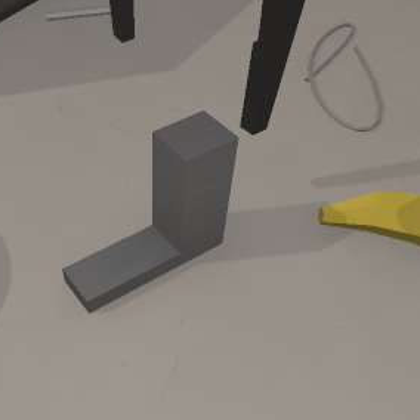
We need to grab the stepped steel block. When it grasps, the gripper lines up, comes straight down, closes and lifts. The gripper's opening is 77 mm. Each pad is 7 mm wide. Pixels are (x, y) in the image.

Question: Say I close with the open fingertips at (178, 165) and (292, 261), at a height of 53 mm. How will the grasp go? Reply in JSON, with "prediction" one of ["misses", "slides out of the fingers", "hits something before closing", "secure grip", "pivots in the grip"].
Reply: {"prediction": "hits something before closing"}
